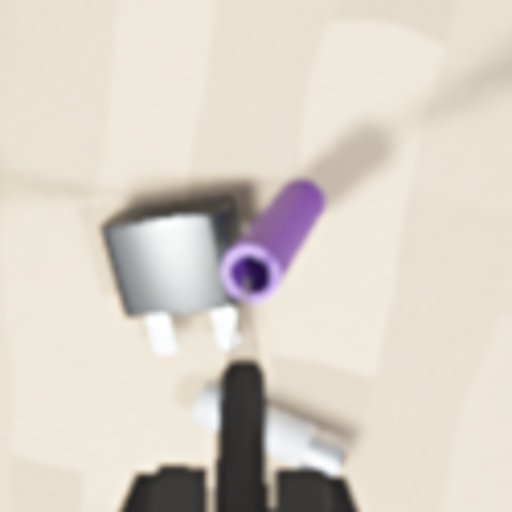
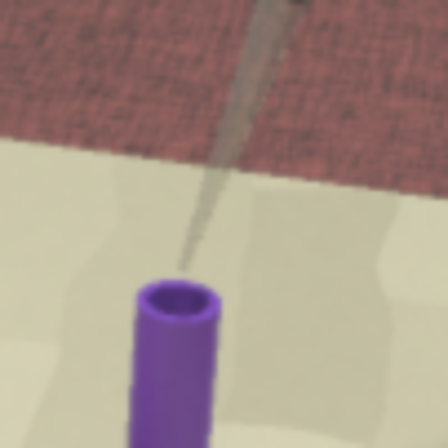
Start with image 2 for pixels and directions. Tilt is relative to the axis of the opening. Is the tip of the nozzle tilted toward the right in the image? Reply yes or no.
no
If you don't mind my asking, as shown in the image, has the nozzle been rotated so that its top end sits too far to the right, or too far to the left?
Its top end sits 15° too far to the right.
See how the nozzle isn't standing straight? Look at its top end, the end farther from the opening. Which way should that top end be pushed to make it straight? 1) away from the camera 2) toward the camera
2
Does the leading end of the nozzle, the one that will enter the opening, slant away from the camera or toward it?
toward
